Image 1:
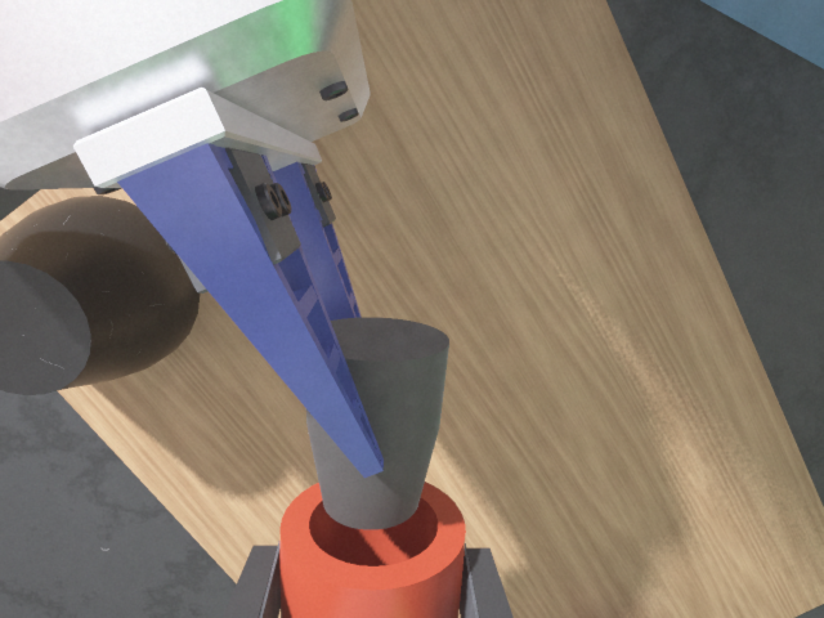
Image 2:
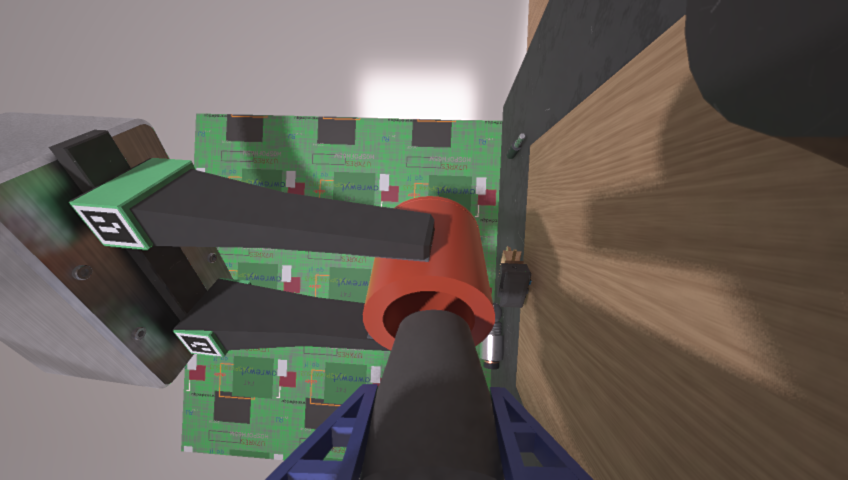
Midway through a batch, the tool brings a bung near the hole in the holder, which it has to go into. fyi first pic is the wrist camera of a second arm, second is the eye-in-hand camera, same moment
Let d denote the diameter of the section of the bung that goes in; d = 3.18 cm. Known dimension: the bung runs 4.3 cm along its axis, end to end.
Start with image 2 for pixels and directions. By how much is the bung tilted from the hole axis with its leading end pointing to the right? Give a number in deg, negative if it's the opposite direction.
0.8
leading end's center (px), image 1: (371, 498)
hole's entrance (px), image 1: (374, 520)
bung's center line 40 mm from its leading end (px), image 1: (376, 347)
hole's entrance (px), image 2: (428, 322)
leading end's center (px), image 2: (434, 332)
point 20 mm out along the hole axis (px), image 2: (428, 377)
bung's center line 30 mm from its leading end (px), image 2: (432, 431)
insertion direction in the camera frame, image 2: [0.01, -0.62, 0.79]
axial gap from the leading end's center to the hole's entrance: 5 mm
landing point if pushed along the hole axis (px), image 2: (434, 320)
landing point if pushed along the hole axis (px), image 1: (370, 515)
